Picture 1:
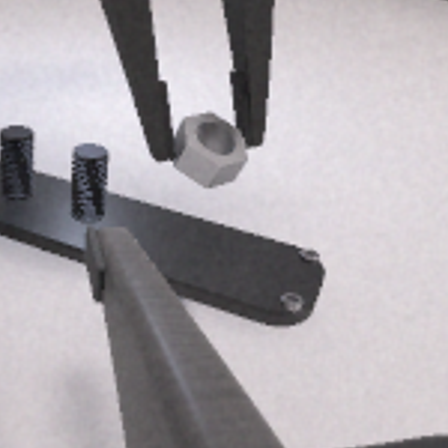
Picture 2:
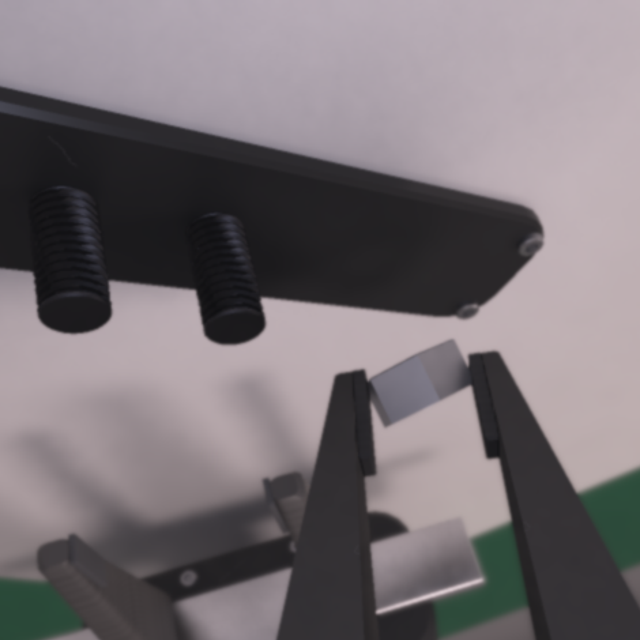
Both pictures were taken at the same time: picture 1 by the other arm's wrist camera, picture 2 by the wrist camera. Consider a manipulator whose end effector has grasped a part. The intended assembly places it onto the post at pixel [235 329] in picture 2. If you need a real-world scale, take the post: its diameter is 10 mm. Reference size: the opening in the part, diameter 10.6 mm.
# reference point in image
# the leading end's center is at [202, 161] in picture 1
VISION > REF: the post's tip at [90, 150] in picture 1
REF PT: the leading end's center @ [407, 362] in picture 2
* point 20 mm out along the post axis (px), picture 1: [94, 78]
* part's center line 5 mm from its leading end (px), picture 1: [210, 148]
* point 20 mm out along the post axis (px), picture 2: [259, 444]
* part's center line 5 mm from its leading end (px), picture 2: [420, 388]
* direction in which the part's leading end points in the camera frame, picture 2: [-0.45, -0.90, 0.01]
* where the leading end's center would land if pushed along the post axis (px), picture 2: [400, 340]
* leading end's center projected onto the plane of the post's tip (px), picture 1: [199, 177]
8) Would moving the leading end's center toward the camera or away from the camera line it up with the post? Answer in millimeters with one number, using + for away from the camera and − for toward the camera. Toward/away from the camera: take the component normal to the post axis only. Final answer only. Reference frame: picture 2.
-16
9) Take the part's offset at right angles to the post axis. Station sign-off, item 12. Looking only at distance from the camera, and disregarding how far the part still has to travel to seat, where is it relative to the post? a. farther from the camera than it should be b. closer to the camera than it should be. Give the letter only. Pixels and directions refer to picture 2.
a
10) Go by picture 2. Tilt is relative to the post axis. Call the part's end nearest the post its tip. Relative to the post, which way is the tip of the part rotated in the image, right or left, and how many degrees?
Left, 11.6 degrees
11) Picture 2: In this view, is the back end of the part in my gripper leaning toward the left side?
No
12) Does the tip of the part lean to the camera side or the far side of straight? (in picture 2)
It leans to the camera side, by 22.8°.
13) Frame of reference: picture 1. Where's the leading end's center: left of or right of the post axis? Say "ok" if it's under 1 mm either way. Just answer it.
right
